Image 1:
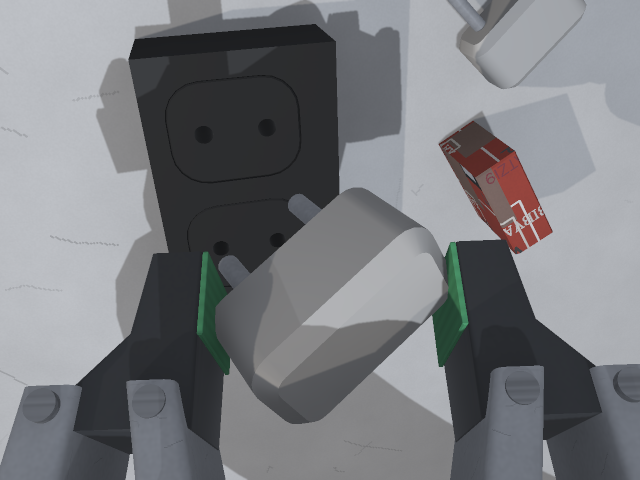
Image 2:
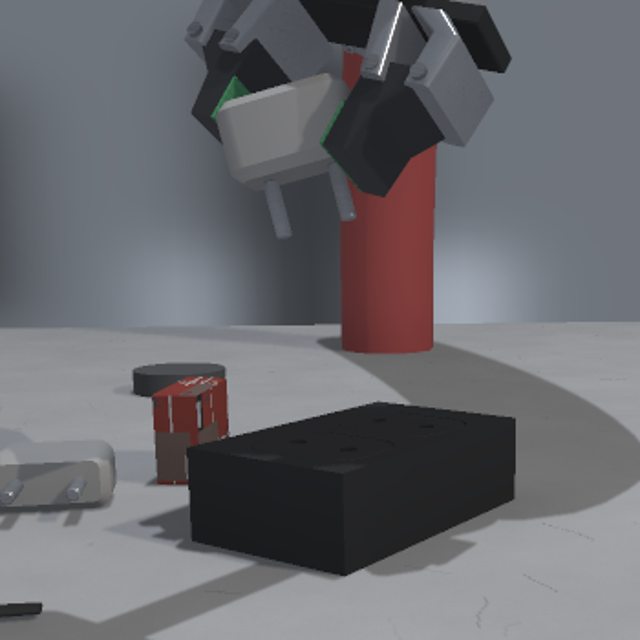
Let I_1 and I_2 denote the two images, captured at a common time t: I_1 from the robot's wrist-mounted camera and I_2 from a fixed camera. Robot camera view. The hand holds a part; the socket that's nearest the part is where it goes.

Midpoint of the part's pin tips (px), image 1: (261, 232)
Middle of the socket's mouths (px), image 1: (235, 131)
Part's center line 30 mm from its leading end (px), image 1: (339, 309)
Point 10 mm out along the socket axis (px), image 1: (238, 142)
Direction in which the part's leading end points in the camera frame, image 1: [-0.51, -0.44, 0.74]
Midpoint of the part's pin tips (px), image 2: (317, 228)
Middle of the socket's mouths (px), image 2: (322, 445)
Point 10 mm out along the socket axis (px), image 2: (321, 412)
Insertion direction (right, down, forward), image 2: [-0.01, 0.98, 0.21]
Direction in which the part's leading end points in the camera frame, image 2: [0.25, 0.97, 0.03]
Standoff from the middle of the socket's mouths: 63 mm
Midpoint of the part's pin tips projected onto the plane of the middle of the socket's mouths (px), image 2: (323, 445)
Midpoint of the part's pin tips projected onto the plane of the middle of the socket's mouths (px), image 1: (235, 131)
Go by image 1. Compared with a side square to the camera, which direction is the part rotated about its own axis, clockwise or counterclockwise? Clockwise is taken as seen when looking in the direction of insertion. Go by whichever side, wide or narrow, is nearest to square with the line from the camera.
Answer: Clockwise
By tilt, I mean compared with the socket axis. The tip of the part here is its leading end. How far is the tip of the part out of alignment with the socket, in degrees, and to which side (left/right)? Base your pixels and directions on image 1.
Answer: 18 degrees, left
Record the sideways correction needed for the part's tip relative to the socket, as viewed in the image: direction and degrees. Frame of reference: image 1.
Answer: Right, 18°
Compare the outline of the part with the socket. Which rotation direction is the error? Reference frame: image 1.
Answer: Counterclockwise
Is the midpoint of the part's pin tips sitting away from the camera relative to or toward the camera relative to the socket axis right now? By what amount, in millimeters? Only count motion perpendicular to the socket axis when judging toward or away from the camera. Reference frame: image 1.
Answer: 0 mm
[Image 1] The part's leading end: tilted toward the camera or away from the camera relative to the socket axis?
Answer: Toward
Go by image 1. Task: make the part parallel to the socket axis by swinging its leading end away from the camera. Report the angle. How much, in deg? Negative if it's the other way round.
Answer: 4
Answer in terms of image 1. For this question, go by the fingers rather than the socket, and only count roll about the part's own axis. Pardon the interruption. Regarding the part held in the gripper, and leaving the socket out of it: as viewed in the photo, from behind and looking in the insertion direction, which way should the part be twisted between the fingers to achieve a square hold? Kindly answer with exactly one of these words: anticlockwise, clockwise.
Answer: clockwise
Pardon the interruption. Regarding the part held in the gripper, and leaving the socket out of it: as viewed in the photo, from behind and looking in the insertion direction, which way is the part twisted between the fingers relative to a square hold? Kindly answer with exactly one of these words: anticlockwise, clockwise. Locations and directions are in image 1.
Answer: anticlockwise
